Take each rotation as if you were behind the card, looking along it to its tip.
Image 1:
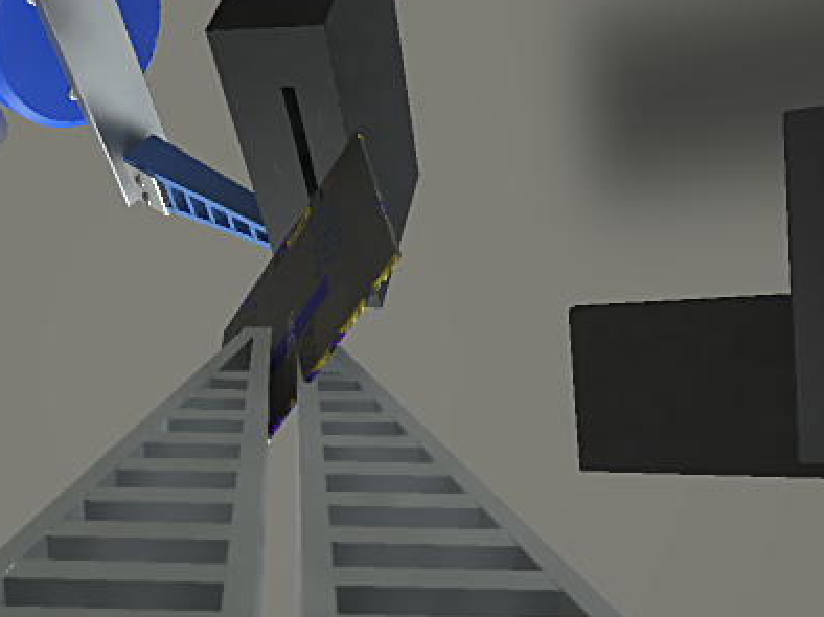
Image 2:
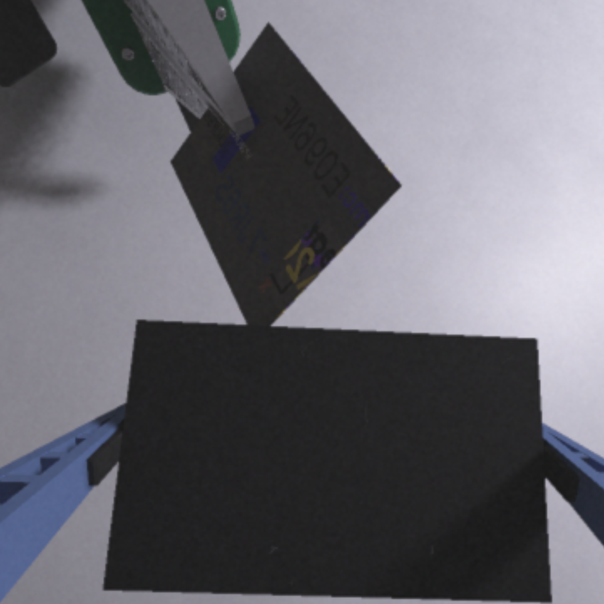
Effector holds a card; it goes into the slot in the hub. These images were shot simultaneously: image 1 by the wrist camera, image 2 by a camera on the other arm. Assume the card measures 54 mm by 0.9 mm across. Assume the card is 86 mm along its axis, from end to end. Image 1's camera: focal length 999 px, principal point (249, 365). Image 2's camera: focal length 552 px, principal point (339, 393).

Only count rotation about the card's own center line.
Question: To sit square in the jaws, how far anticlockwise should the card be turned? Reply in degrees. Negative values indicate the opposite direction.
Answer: +31.6
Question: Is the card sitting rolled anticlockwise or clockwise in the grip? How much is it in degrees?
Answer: clockwise, 31.6 deg
